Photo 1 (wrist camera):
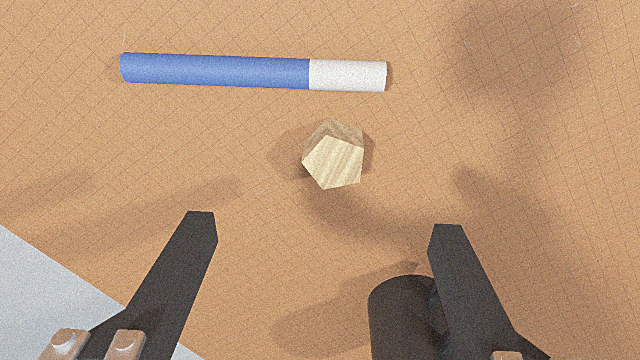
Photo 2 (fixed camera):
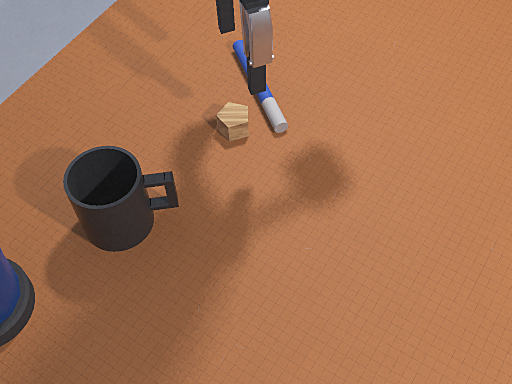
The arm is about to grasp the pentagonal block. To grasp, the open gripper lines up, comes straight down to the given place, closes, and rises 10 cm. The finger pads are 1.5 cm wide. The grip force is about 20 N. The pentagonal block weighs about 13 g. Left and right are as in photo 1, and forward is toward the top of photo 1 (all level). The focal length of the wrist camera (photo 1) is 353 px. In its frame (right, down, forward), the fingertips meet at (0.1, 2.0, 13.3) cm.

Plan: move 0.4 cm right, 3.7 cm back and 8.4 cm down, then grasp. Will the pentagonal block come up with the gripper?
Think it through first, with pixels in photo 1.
Open fingertips: (269, 183) and (397, 190)
Their height above the table: 1.5 cm
Way in: clear.
The fingers overlap it by 1.0 cm from their tips.
They meet a corner or a slope.
That's too steep for friction to hold.
Answer: No.

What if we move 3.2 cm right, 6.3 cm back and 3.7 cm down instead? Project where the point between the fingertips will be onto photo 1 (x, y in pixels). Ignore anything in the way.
(381, 274)

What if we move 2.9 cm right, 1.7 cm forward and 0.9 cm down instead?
(403, 184)

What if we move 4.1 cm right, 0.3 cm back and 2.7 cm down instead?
(416, 199)
